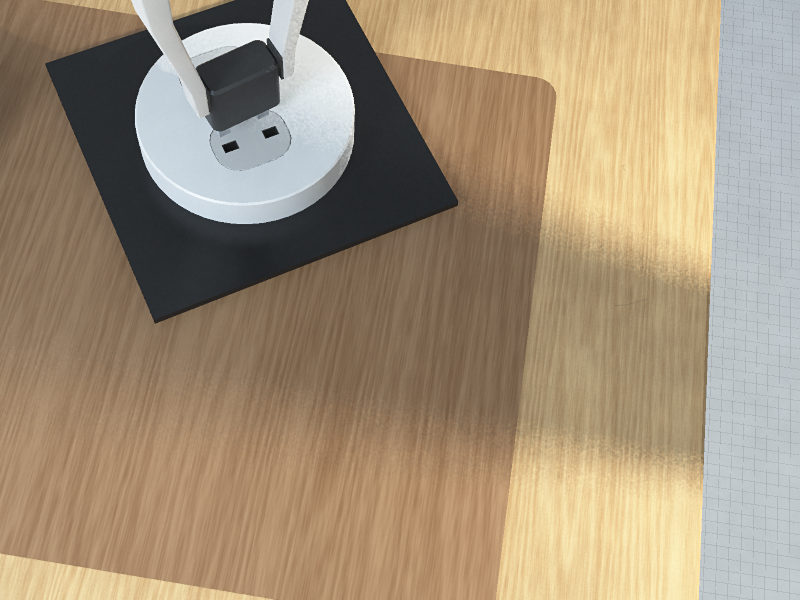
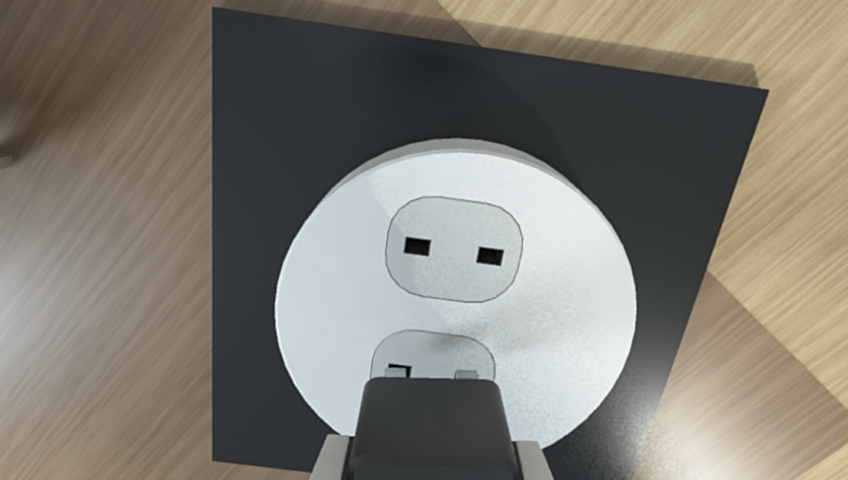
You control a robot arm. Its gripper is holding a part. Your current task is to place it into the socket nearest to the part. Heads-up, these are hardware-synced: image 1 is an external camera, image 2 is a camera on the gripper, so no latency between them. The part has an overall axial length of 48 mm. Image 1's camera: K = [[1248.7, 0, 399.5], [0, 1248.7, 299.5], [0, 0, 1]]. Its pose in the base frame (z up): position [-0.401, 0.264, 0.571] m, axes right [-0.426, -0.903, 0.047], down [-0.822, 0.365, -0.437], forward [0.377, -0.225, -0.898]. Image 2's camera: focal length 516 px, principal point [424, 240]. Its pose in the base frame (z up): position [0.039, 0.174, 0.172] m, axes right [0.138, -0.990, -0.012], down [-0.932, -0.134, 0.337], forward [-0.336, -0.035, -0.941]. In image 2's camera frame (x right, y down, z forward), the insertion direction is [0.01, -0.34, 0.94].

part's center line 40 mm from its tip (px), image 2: [432, 469]
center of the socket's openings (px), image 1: [250, 139]
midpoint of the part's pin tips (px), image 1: [242, 123]
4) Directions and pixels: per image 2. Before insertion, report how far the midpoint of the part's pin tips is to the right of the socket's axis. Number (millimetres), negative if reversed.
-0.6
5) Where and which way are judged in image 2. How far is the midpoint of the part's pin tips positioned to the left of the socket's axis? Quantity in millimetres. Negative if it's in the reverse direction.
0.6
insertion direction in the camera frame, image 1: [-0.05, 0.44, 0.90]
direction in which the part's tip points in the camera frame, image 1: [-0.05, 0.45, 0.89]
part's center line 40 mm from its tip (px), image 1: [237, 75]
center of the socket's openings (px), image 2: [432, 375]
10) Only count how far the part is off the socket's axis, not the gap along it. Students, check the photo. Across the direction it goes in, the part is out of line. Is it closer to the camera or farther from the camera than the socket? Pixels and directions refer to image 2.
Closer
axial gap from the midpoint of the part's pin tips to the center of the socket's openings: 7.4 mm
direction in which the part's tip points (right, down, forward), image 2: [0.00, -0.32, 0.95]
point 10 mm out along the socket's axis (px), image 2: [432, 394]
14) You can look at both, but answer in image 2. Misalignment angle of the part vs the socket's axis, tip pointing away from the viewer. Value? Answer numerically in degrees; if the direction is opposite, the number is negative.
0.8
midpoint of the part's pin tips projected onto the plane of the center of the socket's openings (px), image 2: [430, 360]
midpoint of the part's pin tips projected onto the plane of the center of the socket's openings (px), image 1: [243, 131]
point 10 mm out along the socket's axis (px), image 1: [249, 128]
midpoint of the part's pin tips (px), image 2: [430, 373]
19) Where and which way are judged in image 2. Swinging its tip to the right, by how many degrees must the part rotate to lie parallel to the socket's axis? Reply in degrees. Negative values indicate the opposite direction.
0.5
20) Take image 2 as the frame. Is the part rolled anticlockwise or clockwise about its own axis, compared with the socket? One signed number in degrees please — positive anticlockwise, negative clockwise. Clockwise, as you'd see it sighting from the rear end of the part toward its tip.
6.5
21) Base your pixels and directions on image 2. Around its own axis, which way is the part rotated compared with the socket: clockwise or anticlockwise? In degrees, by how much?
anticlockwise, 6.5 degrees
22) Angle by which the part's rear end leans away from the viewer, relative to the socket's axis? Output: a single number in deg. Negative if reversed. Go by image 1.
0.9
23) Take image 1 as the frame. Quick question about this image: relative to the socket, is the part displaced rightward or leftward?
It's displaced leftward.
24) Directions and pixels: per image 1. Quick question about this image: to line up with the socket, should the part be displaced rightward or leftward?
It should be displaced rightward.
